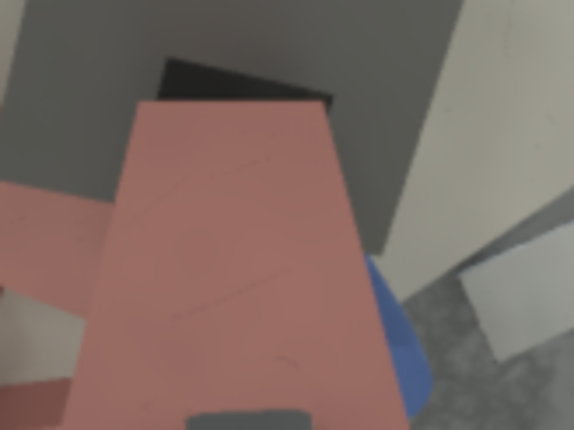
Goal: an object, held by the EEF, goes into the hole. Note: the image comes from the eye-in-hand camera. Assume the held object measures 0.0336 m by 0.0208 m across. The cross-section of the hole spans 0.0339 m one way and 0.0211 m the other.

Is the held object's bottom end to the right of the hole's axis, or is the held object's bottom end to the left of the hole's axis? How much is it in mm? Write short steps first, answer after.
Tip at (230, 153), hole at (238, 125)
Gap along the axis ≈ 11.4 mm
Pushed straight in, it lands at (228, 130)
Its miss has a component of 10.8 px to the left
Scale that way ≈ 5.07 px/mm
Offset = 10.8 / 5.07 = 2.1 mm
Answer: 2.1 mm left
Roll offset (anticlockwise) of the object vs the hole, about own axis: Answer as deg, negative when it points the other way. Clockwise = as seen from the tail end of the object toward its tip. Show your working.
Across its tip, its midline runs from (140, 154) to (320, 152)
Matched to the hole, that would run from (142, 133) to (317, 173)
So it's rolled about 14° anticlockwise
Answer: 14
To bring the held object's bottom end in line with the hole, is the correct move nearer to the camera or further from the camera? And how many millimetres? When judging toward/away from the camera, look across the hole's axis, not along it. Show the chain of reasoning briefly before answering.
Tip at (230, 153), hole at (238, 125)
Gap along the axis ≈ 11.4 mm
Pushed straight in, it lands at (228, 130)
Its miss has a component of 4.1 px further from the camera
Scale that way ≈ 4.72 px/mm
Offset = 4.1 / 4.72 = 0.9 mm
Answer: 0.9 mm nearer
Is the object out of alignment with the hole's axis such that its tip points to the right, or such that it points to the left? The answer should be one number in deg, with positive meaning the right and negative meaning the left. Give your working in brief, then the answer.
Tip at (230, 153)
50 mm back along its center line: (232, 297)
If it were straight, that would be at (247, 295)
The difference has a component of 15.2 px to the left
At about 7.27 px/mm, that's 15.2 / 7.27 = 2.1 mm
Its tail end leans asin(2.1 / 50) = 2° that way, so its tip points to the right
Answer: 2
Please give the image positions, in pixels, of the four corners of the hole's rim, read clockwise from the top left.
(167, 56), (334, 94), (305, 190), (141, 155)
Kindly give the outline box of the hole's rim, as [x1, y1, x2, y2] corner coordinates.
[141, 56, 334, 190]
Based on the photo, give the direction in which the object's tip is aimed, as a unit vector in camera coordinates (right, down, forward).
[-0.08, -0.25, 0.97]
